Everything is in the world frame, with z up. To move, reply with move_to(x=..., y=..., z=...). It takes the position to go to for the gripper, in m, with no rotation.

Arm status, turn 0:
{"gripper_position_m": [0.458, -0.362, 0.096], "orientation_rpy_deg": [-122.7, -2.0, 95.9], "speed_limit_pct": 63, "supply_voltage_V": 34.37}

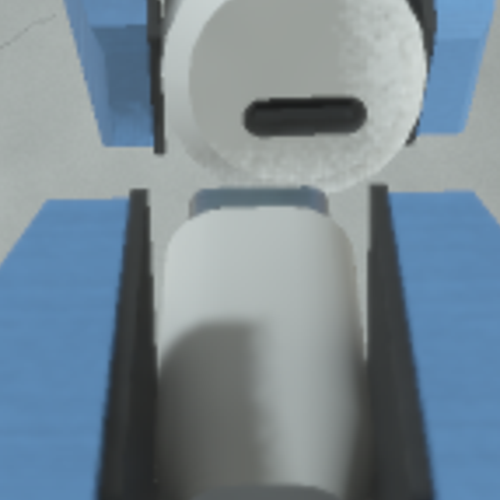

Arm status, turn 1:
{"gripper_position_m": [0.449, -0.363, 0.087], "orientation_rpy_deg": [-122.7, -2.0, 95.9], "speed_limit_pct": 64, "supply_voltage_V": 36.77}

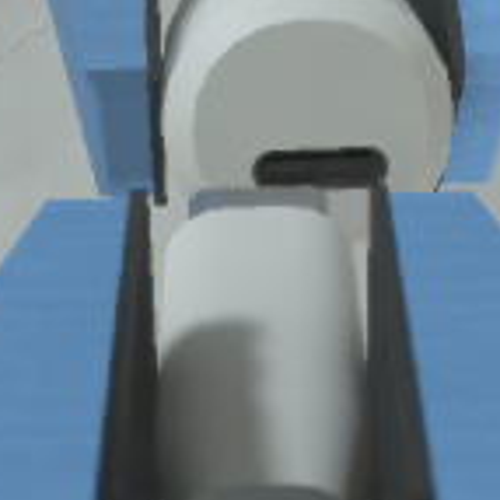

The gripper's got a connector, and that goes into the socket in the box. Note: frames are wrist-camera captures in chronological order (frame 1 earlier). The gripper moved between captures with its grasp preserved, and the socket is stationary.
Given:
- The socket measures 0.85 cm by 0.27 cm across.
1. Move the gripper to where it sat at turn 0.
move_to(x=0.458, y=-0.362, z=0.096)
